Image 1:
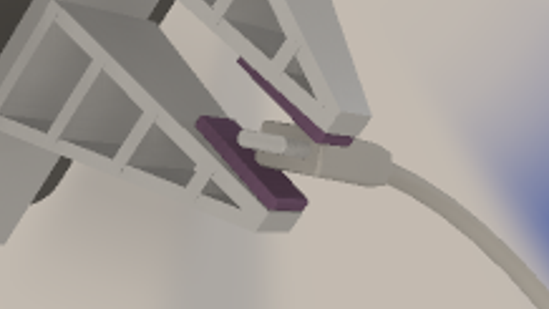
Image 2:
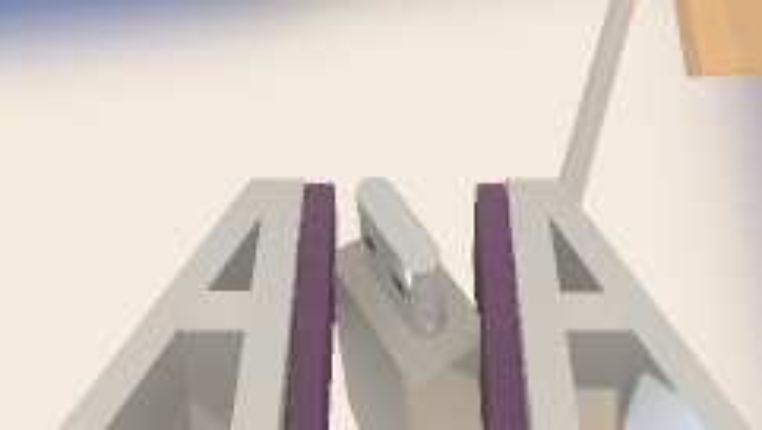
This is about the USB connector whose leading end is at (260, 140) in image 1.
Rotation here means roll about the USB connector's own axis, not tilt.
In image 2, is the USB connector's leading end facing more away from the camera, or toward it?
toward
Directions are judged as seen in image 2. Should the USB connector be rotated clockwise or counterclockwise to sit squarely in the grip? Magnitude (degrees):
clockwise, 31 degrees
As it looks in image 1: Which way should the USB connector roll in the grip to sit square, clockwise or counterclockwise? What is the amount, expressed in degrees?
clockwise, 31 degrees
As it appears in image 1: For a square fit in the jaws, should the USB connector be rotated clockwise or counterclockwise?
clockwise
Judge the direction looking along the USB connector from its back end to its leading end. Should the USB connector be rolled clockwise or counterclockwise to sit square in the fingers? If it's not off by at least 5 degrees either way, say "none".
counterclockwise
